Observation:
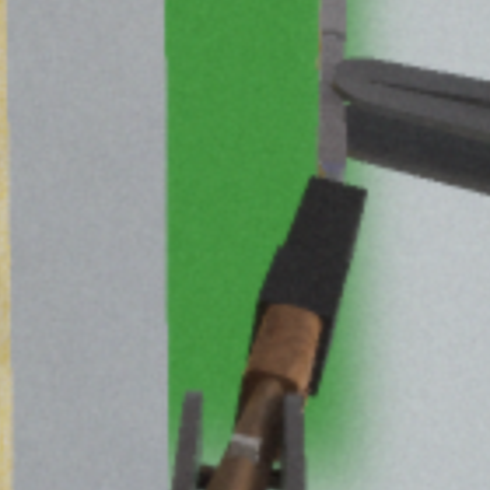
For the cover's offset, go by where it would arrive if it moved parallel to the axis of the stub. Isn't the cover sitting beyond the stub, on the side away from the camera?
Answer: No
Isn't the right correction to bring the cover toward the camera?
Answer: No
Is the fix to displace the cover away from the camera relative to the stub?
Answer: Yes
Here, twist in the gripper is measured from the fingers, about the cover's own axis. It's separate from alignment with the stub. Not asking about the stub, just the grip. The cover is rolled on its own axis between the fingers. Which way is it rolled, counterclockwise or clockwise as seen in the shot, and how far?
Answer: Clockwise, 4.8°
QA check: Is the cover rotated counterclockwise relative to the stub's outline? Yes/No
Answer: No
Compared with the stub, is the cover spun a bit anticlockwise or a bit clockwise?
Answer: clockwise
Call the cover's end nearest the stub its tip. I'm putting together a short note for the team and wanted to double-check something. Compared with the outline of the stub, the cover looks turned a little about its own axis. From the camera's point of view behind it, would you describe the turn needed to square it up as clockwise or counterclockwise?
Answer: Counterclockwise
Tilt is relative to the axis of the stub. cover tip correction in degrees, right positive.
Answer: -10.4
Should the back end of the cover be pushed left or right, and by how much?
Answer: Right, 10.4°
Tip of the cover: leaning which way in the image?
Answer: Right
